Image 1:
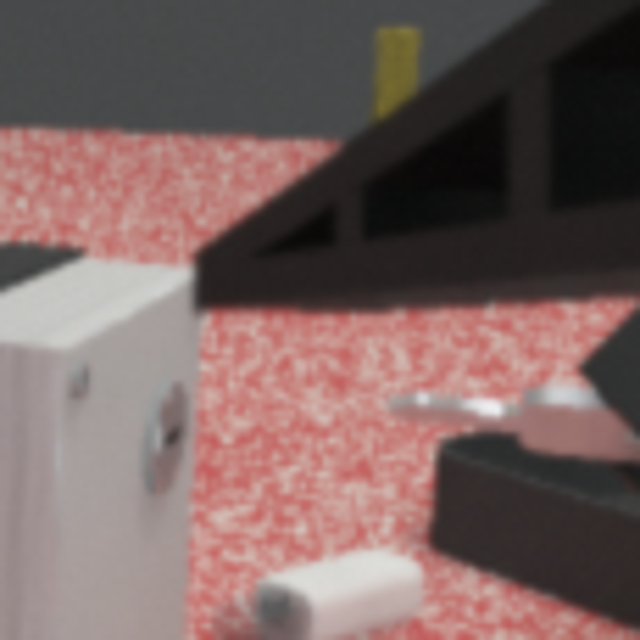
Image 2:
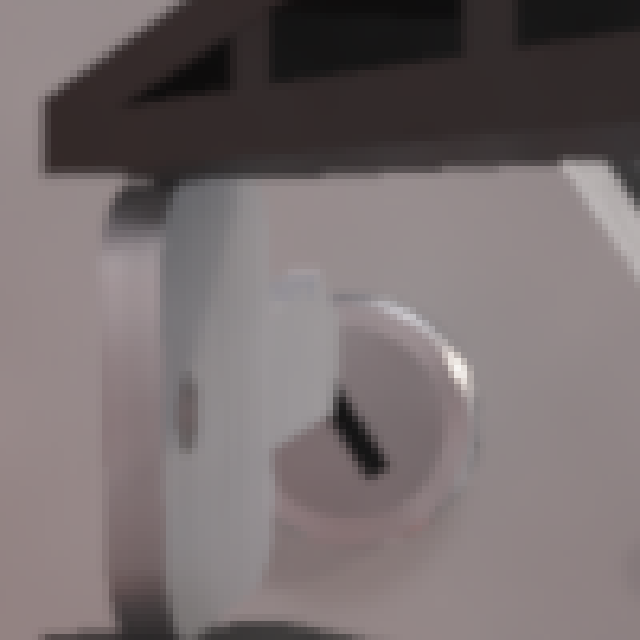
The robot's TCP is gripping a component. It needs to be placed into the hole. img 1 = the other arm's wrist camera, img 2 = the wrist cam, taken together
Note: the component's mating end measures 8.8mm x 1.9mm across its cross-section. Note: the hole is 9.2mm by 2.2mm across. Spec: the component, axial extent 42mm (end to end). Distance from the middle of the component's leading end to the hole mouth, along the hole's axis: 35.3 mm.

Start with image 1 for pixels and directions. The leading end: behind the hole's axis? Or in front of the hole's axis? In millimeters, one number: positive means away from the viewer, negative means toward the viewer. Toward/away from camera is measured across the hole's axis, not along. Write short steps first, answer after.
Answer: Image 1: leading end at (386, 403), hole at (172, 437)
Image 2: leading end at (325, 336), hole at (346, 422)
Let g be the gap along the axis, d the offset away from image 1's camera, and s the offset downward in image 1
s ≈ -9.1 mm
In image 1 it looks 32.8 mm out along the axis: 0.97 g + 0.24 d = 32.8
In image 2 it looks -5.4 mm across the axis (down is positive): 1.0 d - 0.06 s = -5.4
Solving: g = 35.3 mm, d = -5.9 mm
Answer: -5.9
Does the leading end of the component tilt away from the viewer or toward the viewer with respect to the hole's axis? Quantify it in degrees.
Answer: 2° toward
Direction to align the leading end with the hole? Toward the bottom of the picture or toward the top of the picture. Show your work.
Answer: Leading end at (386, 403), hole at (172, 437)
Gap along the axis ≈ 35.3 mm
Pushed straight in, it lands at (169, 380)
Its miss has a component of 56.1 px toward the top of the picture
Scale that way ≈ 6.13 px/mm
Offset = 56.1 / 6.13 = 9.2 mm
Answer: Down
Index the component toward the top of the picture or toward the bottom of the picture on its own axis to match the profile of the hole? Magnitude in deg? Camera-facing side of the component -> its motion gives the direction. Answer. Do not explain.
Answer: 33° down
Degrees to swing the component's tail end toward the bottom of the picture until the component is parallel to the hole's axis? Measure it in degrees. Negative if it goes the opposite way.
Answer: 1
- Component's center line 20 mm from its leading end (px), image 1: (516, 416)
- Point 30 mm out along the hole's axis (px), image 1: (352, 458)
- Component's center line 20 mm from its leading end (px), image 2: (248, 371)
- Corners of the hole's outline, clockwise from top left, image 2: (302, 379), (326, 363), (392, 466), (367, 482)
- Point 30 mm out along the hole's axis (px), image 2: (244, 464)
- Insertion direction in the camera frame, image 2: [0.40, -0.03, 0.92]
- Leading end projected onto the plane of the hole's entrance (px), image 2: (434, 309)
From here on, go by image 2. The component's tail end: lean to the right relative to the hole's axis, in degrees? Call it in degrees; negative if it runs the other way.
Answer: 1
